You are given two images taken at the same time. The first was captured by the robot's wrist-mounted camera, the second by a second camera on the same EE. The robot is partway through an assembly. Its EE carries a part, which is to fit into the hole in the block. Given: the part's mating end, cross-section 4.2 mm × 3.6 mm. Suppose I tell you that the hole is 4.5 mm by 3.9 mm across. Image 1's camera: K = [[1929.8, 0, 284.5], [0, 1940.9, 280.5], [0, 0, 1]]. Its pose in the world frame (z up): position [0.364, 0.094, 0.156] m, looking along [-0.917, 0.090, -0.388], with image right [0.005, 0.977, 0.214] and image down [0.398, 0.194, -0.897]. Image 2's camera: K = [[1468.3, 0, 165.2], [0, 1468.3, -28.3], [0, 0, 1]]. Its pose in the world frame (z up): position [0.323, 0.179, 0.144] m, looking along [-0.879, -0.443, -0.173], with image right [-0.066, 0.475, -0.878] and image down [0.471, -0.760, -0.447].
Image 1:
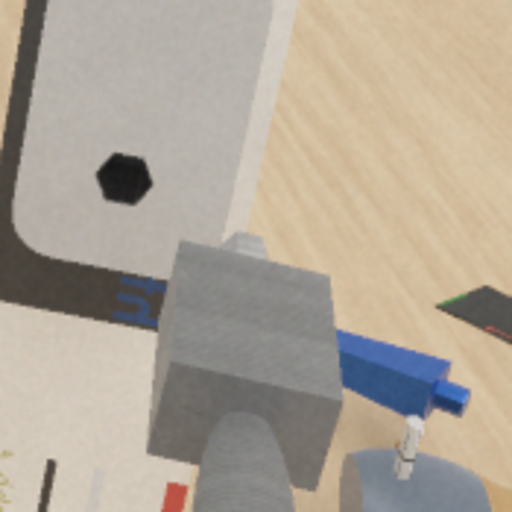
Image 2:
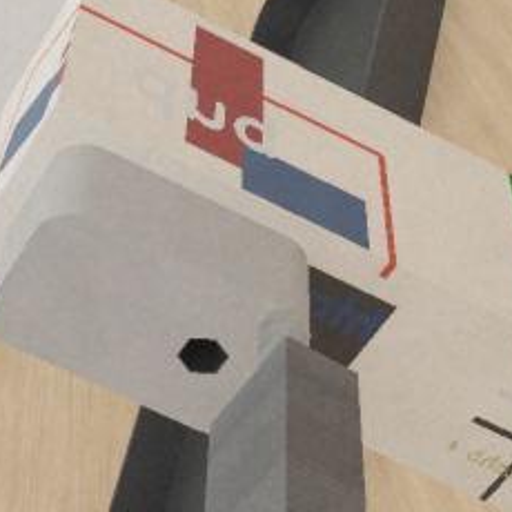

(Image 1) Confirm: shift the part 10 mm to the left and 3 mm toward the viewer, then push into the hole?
No. Twist the part 3° anticlockwise, as seen from its rear end. Then make that move, and push it straight in.
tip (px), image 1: [243, 253]
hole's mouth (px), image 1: [124, 179]
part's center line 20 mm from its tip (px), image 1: [244, 362]
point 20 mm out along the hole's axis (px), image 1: [103, 280]
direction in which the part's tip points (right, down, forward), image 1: [-0.02, -0.39, 0.92]
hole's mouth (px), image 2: [202, 356]
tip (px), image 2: [283, 325]
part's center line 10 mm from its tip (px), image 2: [283, 409]
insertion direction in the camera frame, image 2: [0.07, -0.47, 0.88]
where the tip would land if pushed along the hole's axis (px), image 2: [283, 292]
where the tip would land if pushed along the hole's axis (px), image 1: [244, 232]
